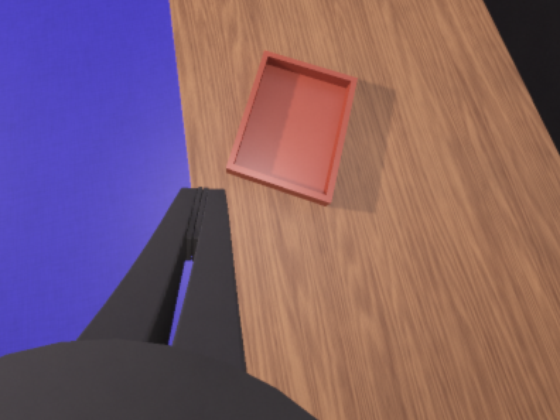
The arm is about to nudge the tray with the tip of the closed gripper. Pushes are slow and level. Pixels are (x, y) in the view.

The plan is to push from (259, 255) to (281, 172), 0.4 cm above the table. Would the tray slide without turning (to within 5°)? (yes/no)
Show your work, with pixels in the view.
In the view, it goes mostly up.
The center of mass is at (292, 125).
The push's line passes through the center of mass.
Pushing up, through the center of mass, slides it with almost no turn.
Answer: yes
